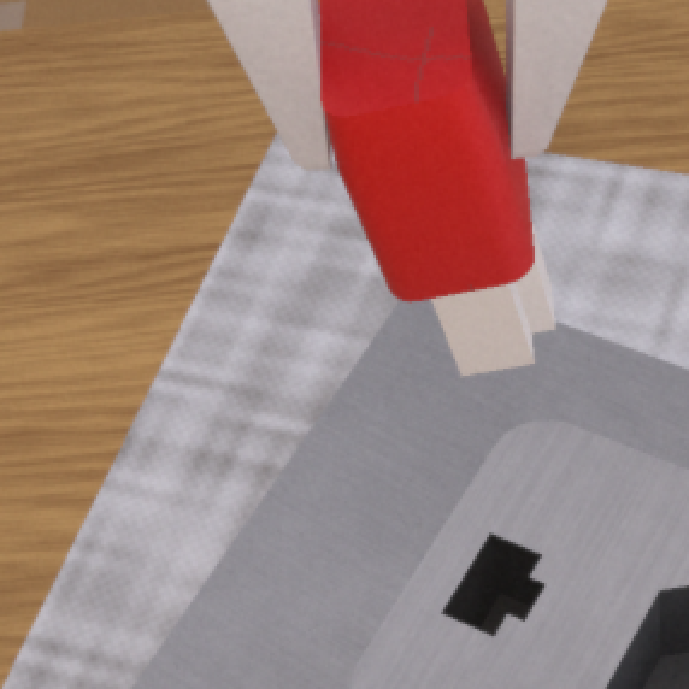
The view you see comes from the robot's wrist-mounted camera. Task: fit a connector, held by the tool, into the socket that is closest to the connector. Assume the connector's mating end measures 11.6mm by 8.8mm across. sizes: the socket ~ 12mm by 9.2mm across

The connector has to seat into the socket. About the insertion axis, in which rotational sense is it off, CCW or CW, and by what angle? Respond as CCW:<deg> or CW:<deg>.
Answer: CCW:32

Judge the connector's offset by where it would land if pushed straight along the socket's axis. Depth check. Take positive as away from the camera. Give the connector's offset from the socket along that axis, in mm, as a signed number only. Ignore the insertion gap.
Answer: -1.9

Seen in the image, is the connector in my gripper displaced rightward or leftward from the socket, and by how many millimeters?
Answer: Rightward, 4.6 mm

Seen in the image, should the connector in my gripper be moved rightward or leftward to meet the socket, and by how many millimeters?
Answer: Leftward, 4.6 mm

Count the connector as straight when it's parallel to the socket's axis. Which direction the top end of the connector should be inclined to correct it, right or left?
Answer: It should be inclined to the right.

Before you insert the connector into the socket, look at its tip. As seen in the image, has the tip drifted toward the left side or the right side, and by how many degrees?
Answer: The right side, 7 degrees

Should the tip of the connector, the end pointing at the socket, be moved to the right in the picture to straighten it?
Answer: No
